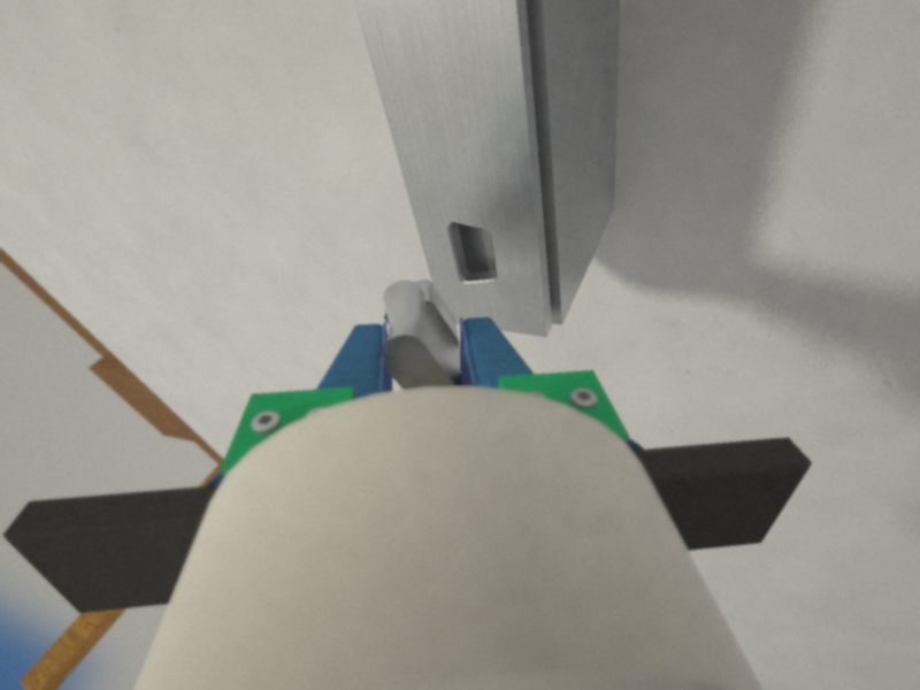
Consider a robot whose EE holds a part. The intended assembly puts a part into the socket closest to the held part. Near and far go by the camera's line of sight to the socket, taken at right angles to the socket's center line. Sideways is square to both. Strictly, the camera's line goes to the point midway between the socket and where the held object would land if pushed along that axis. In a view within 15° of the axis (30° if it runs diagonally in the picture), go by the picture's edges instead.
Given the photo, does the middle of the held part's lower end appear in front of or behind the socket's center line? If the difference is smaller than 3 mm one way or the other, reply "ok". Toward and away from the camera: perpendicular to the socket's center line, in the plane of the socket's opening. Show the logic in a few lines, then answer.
Tip at (423,308), socket at (473,255)
Gap along the axis ≈ 24.2 mm
Pushed straight in, it lands at (460,261)
Its miss has a component of 13.1 px away from the viewer
Scale that way ≈ 2.47 px/mm
Offset = 13.1 / 2.47 = 5.3 mm
Final answer: Behind

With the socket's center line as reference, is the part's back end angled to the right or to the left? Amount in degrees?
Right, 20°

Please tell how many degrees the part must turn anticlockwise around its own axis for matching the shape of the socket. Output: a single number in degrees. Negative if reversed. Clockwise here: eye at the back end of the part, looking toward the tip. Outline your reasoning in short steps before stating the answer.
Across its tip, its midline runs from (404,318) to (442,298)
Matched to the socket, that would run from (402,313) to (444,304)
So it's rolled about 18° anticlockwise
Final answer: -18

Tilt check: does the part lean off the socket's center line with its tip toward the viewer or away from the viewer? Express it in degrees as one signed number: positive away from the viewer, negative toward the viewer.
26

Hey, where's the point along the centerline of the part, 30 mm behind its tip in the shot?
(428,376)

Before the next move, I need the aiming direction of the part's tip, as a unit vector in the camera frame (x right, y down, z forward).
[-0.10, -0.57, 0.82]

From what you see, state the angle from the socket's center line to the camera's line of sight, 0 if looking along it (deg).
41°

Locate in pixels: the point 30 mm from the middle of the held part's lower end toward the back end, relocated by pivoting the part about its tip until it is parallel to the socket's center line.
(363,385)

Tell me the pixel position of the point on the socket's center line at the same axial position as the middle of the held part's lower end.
(436,303)
